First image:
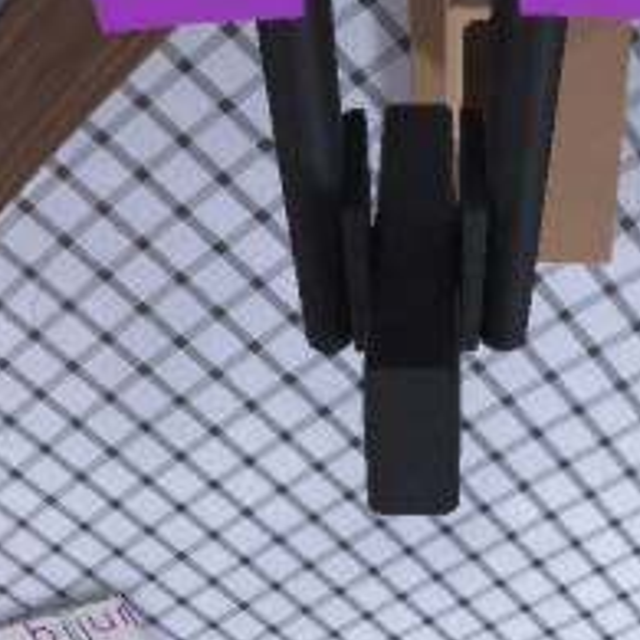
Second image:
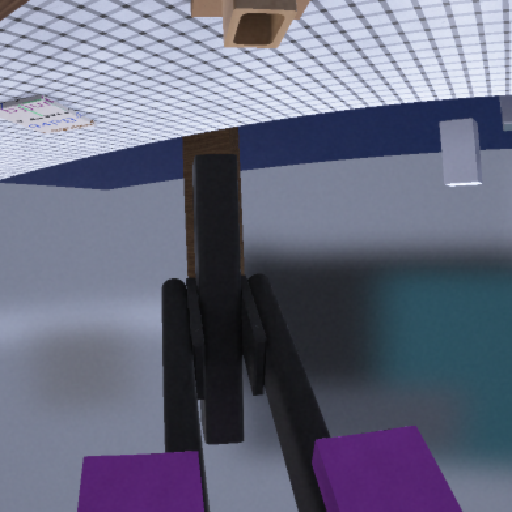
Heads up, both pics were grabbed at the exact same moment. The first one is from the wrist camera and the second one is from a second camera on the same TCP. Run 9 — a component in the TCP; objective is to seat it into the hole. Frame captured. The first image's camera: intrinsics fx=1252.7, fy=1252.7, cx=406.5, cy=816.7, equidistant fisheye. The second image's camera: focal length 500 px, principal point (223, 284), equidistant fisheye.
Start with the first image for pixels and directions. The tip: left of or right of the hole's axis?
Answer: Left

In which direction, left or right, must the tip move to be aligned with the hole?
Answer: Right

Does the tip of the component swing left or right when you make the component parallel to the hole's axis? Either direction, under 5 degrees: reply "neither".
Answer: neither
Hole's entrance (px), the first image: (495, 75)
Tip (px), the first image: (418, 162)
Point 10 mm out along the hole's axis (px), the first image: (498, 96)
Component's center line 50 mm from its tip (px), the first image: (414, 350)
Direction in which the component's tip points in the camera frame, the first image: [0.02, -0.82, 0.57]
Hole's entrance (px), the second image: (257, 30)
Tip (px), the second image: (213, 161)
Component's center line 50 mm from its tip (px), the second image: (219, 364)
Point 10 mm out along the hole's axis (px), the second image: (260, 64)
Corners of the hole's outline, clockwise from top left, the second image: (242, 12), (287, 14), (271, 45), (232, 44)
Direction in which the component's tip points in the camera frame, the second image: [-0.03, -1.00, -0.08]
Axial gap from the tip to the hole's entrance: 35.0 mm
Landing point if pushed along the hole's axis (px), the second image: (208, 30)
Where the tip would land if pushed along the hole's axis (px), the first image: (418, 77)

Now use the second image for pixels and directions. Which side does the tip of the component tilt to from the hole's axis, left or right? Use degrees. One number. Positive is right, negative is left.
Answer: 1
